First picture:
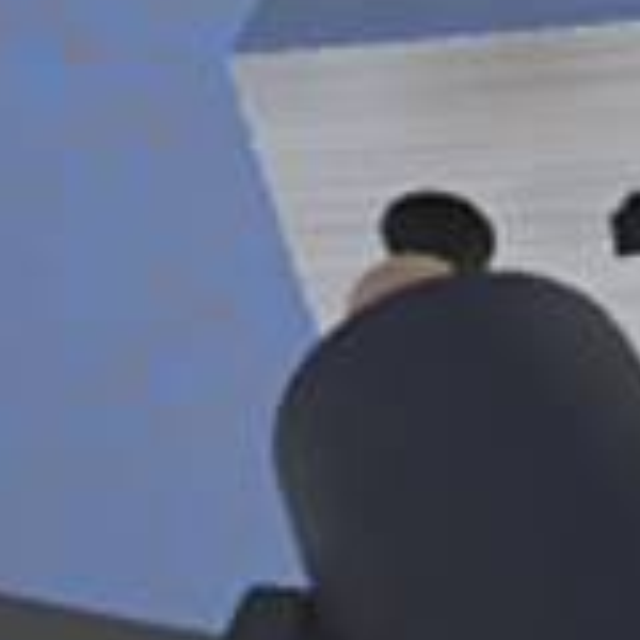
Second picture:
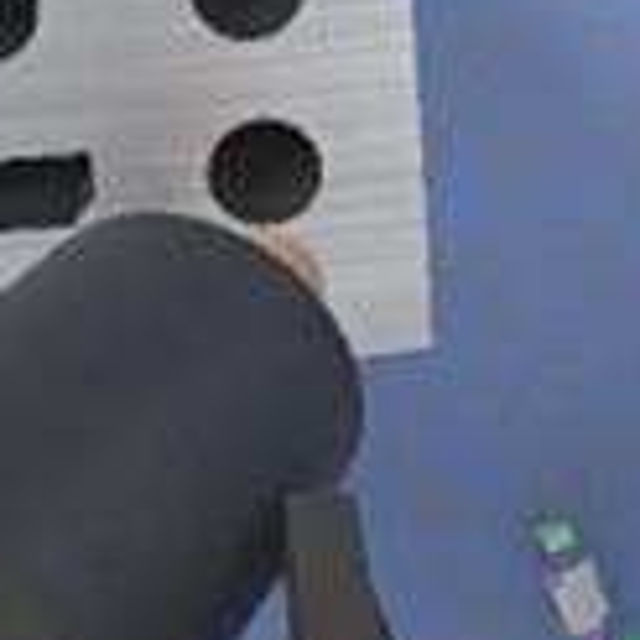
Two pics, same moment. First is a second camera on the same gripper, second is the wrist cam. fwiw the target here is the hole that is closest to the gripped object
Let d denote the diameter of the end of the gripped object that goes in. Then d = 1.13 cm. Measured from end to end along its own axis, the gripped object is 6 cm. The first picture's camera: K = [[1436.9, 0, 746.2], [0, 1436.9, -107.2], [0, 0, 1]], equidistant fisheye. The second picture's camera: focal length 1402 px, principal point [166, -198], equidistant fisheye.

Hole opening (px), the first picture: [438, 237]
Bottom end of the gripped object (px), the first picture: [403, 305]
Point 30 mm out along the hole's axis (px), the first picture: [383, 451]
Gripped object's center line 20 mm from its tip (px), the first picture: [465, 439]
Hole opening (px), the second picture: [265, 173]
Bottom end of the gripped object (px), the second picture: [271, 281]
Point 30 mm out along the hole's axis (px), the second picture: [284, 289]
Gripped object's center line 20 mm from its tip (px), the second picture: [179, 386]
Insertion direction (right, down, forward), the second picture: [0.01, -0.07, 1.00]
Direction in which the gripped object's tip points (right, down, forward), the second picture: [0.44, -0.15, 0.89]
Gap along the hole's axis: 16.5 mm
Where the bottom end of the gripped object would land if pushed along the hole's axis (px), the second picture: [262, 219]
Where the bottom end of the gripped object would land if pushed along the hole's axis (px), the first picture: [433, 196]

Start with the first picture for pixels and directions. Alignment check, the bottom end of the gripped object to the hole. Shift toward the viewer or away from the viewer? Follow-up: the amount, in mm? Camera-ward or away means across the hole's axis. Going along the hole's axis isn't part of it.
4.9 mm away

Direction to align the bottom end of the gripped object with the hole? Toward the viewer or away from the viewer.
Away

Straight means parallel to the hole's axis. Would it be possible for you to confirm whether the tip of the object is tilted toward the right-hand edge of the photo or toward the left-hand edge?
It is tilted toward the left-hand edge.

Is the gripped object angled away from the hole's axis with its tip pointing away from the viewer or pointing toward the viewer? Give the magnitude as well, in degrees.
13° away

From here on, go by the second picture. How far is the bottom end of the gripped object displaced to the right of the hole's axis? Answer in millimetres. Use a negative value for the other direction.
-1.0
